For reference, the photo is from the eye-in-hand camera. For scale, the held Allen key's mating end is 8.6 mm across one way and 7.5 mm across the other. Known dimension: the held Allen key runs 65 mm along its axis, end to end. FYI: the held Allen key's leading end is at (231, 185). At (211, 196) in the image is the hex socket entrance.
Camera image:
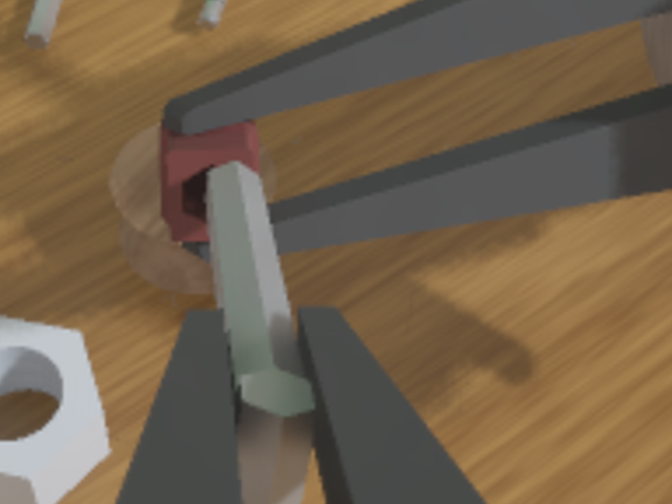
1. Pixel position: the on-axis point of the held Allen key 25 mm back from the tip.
(244, 262)
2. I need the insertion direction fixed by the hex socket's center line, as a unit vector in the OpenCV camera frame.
[0.02, -0.26, 0.97]
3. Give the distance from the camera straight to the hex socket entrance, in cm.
17.2 cm
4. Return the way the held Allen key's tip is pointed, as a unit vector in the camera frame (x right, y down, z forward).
[-0.01, -0.40, 0.92]
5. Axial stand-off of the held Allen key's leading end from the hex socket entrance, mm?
1.7 mm
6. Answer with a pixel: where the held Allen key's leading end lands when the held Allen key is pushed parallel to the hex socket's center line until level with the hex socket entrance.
(231, 182)
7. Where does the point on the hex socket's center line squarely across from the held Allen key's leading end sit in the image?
(211, 199)
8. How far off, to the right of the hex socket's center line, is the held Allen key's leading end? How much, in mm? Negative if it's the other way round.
+3.0
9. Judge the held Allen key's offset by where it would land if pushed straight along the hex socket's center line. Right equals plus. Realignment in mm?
-3.0 mm
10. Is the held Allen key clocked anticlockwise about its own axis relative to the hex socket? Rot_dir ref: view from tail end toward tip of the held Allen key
no
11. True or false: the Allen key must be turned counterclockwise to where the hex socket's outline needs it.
True
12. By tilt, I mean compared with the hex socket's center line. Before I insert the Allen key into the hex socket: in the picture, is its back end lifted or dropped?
Dropped
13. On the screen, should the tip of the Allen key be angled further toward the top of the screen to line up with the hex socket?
No
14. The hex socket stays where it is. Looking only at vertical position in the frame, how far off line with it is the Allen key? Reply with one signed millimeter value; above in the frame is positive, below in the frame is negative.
+2.1 mm
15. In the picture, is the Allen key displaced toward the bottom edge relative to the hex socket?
No
